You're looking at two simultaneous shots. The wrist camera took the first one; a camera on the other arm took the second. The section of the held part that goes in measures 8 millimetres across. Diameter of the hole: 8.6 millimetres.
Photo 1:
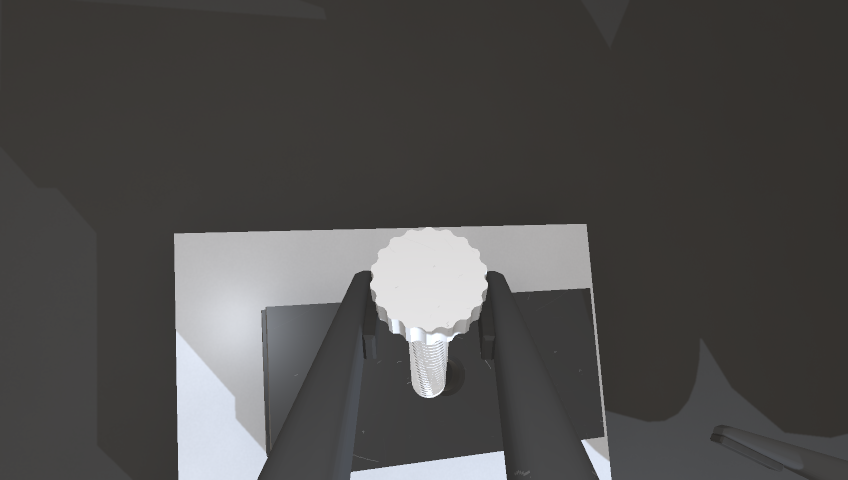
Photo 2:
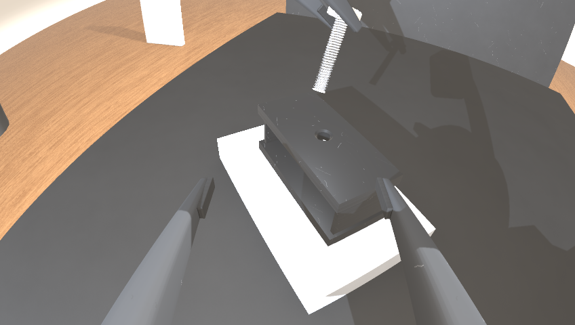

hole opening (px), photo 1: (446, 375)
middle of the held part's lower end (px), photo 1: (428, 381)
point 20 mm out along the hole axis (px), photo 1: (472, 381)
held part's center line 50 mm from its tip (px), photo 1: (428, 277)
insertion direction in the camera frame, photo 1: [-0.29, 0.13, 0.95]
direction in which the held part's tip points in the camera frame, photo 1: [0.01, 0.53, 0.85]
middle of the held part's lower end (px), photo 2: (318, 91)
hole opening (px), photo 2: (323, 134)
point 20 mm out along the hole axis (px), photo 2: (327, 106)
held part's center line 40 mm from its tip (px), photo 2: (340, 25)
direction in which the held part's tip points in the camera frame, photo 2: [-0.30, 0.91, 0.30]
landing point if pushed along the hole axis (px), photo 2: (314, 123)
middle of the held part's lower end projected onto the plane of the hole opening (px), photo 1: (403, 374)

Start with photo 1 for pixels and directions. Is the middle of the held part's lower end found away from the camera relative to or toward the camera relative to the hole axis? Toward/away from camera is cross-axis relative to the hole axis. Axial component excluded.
toward

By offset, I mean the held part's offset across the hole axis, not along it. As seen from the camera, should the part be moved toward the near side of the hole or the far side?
far

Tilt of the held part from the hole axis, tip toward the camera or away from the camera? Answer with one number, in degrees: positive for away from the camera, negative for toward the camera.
+23

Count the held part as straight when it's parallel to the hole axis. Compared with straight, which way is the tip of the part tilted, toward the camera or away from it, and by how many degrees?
Away from the camera, 23°

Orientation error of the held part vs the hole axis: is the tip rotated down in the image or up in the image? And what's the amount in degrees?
down, 19°

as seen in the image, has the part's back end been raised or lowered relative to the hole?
it's been raised.

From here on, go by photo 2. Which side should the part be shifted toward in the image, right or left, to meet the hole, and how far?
Right, 6 mm

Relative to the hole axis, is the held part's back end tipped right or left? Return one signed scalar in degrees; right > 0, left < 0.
+11

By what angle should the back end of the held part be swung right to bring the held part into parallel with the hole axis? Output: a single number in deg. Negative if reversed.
-11
